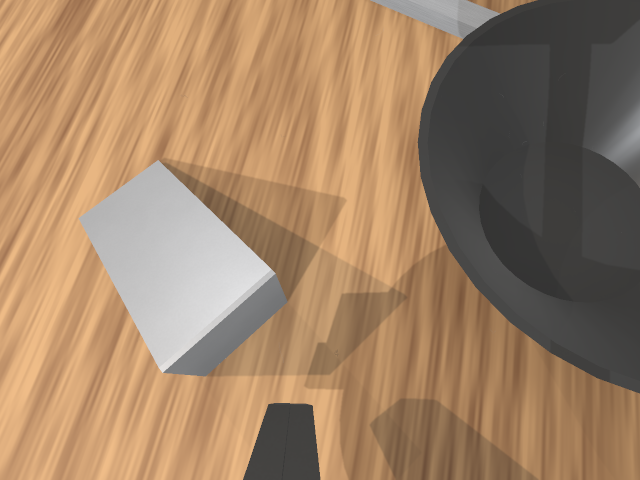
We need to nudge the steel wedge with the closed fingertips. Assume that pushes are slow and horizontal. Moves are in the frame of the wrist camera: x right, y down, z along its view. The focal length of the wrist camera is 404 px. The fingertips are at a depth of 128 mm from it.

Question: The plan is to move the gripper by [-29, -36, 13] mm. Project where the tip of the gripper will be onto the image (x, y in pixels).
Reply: [211, 295]

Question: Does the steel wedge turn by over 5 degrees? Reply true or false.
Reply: false
